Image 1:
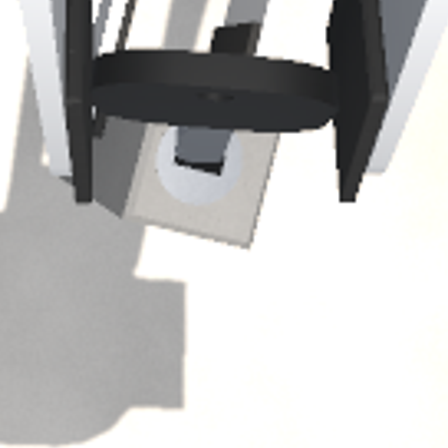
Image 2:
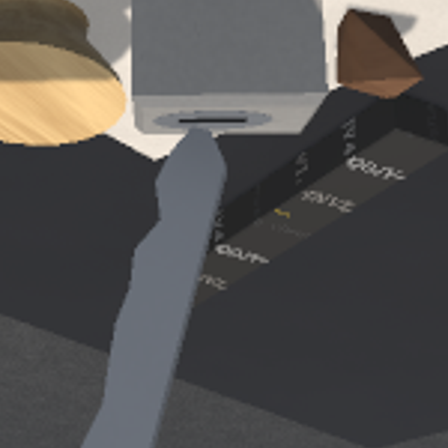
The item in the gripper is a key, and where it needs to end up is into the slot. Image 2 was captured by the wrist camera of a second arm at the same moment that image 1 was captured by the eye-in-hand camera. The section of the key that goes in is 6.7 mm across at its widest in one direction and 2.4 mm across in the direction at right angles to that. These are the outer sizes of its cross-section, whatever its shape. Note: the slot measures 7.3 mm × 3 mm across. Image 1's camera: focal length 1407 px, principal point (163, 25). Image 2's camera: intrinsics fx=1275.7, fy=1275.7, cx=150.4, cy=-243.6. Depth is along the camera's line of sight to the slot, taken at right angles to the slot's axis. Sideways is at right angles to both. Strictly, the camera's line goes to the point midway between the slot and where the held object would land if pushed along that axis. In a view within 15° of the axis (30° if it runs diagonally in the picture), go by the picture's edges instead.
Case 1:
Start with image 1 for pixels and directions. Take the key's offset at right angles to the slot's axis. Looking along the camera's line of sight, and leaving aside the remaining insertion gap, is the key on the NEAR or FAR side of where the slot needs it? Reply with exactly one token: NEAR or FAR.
NEAR
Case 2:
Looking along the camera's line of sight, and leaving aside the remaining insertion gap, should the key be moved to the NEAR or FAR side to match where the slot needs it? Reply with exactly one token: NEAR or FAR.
FAR
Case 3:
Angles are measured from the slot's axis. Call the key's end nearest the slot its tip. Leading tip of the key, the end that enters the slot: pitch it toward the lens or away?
Toward the lens
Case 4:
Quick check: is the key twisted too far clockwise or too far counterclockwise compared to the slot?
counterclockwise
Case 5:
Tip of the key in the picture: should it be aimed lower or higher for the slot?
higher
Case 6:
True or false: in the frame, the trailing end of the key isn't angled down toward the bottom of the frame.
True
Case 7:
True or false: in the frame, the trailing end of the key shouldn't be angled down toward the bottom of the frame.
False
